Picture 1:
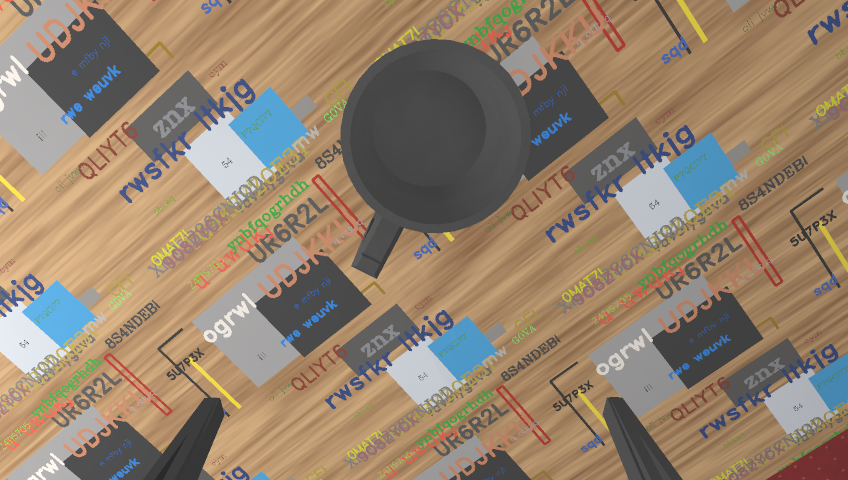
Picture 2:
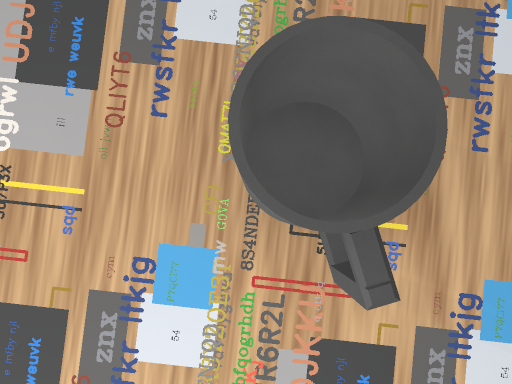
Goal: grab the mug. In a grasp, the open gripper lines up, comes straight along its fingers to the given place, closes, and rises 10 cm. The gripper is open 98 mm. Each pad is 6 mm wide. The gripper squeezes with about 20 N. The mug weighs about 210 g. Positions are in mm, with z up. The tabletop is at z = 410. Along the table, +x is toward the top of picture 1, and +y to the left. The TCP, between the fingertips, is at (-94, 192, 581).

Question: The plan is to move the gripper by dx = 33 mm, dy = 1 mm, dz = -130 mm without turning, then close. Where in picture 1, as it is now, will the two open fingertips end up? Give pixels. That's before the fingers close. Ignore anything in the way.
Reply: (313, 193) and (513, 194)

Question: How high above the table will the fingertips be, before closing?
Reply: 40 mm

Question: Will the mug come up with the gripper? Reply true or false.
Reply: true
